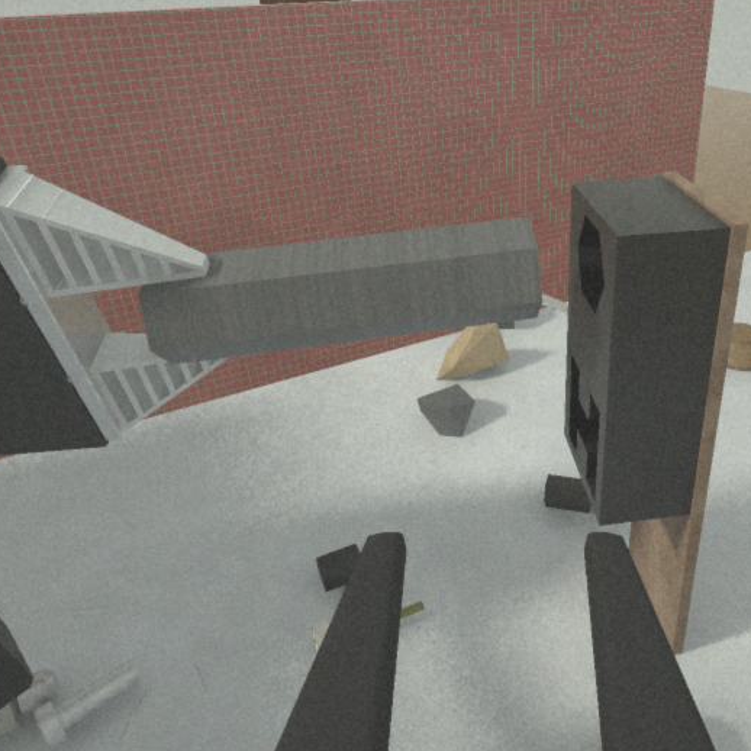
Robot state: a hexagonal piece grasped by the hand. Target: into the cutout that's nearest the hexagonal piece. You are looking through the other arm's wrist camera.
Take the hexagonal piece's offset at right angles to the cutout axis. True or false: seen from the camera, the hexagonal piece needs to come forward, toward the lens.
False
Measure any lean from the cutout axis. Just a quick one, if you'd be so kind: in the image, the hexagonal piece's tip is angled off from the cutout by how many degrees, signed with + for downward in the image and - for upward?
-2°
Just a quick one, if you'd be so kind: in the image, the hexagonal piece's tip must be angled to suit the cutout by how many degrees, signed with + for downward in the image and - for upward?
+2°
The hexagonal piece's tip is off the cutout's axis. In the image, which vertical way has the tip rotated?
Up
